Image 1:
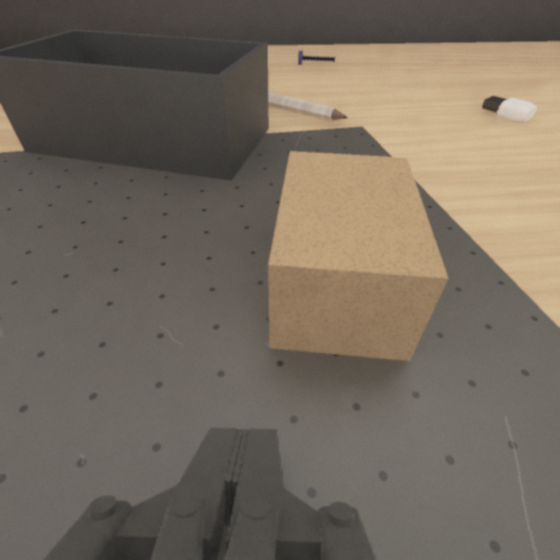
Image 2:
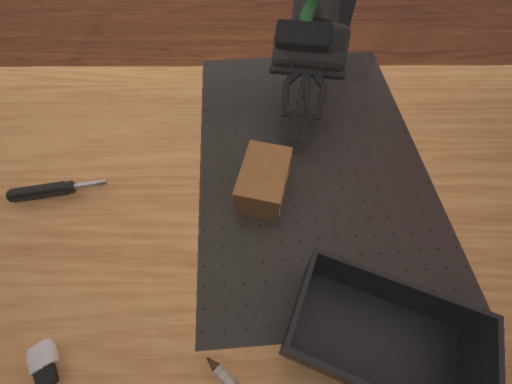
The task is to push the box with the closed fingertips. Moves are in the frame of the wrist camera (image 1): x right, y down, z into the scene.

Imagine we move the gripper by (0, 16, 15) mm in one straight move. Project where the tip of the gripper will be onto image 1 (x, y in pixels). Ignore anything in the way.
(247, 474)

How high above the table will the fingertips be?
-16 mm

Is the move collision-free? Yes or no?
No

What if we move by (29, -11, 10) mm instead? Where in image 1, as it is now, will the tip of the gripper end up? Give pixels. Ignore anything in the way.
(340, 395)
